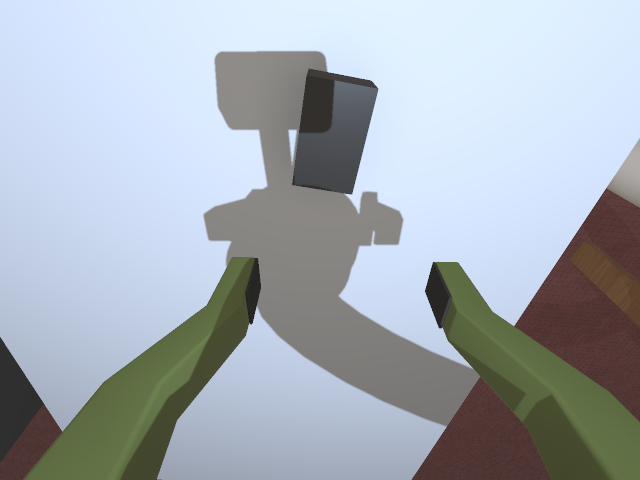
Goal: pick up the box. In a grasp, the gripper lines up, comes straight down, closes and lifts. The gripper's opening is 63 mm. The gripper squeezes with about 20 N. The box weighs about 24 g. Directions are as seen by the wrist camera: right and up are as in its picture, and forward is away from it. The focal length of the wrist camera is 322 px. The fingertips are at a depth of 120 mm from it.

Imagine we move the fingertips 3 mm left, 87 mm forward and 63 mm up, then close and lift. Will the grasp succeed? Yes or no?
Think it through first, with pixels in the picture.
Open fingertips: (279, 160) and (377, 162)
Their height above the table: 38 mm
Way in: clear.
Between the pads: nothing. They close 5 mm short of it.
Answer: No
